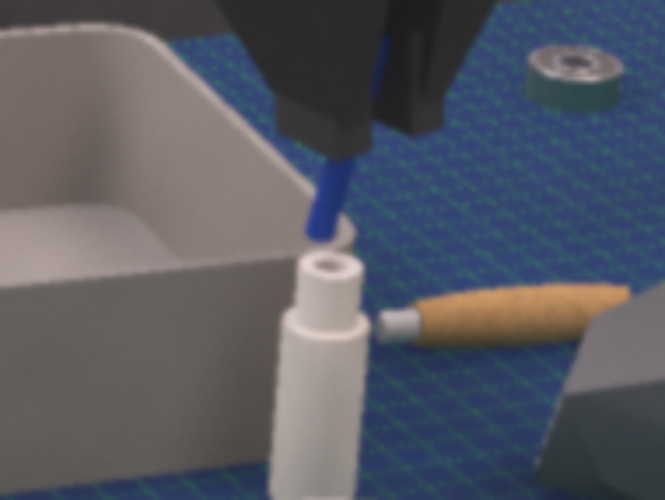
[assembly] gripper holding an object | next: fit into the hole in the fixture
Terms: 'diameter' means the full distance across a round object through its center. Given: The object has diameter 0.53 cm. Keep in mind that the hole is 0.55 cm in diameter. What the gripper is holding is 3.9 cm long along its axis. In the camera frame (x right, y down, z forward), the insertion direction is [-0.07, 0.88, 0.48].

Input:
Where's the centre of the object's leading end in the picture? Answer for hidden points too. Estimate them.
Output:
[317, 238]
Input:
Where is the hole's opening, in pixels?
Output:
[330, 264]
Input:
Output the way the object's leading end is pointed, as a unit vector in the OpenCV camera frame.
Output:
[-0.26, 0.86, 0.44]
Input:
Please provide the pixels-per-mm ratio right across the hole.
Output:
5.8
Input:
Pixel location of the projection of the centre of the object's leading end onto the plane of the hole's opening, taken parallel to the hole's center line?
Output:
[316, 255]
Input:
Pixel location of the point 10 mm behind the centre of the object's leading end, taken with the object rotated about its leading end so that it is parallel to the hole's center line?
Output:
[322, 185]
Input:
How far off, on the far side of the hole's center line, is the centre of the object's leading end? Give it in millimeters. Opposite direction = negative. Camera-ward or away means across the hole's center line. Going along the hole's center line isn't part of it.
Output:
3.4
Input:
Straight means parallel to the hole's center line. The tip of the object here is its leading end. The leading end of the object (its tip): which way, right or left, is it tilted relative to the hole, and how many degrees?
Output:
Left, 11°
